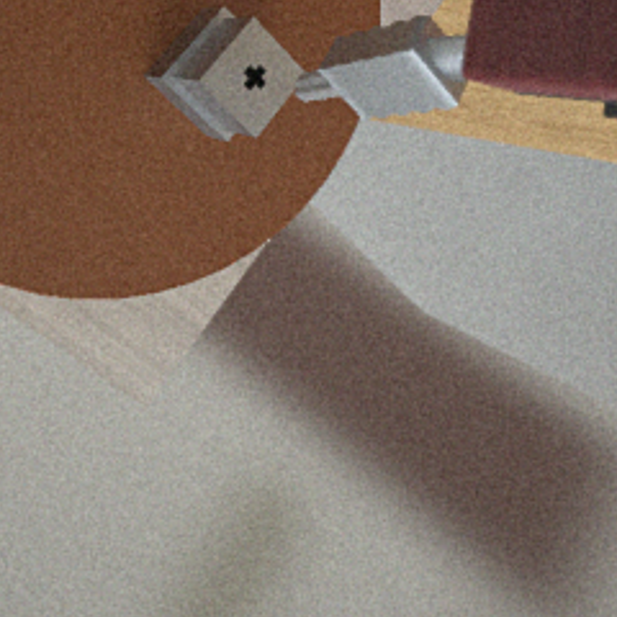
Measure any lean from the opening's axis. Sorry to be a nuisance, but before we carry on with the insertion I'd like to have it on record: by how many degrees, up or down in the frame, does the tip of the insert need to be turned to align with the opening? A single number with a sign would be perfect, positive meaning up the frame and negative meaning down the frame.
+12°
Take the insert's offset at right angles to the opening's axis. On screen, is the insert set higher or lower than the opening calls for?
lower
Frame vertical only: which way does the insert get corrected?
Toward the top
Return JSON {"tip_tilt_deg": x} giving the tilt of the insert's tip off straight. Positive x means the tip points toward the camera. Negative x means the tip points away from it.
{"tip_tilt_deg": 8}
